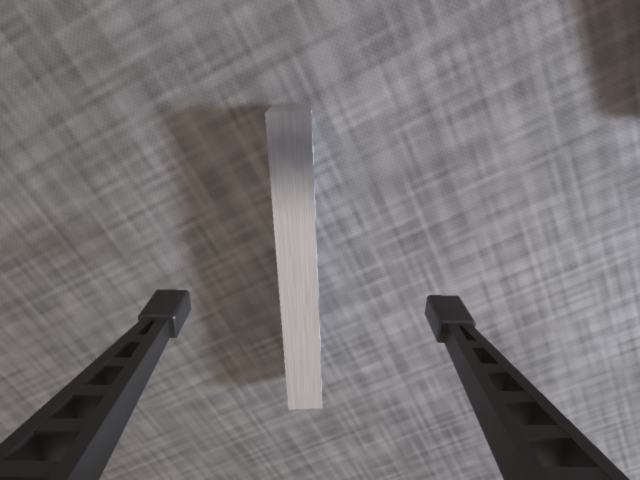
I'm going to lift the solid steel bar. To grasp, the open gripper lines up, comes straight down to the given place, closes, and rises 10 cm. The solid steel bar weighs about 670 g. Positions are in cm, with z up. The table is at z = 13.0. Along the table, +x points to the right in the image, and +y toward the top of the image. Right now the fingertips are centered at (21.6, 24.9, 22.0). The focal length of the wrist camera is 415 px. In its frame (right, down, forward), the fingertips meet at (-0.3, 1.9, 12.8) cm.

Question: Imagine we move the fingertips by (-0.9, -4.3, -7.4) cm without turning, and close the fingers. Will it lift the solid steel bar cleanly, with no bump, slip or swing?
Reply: Yes

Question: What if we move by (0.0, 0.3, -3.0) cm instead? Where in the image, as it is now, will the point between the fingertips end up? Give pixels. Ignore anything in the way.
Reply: (309, 252)
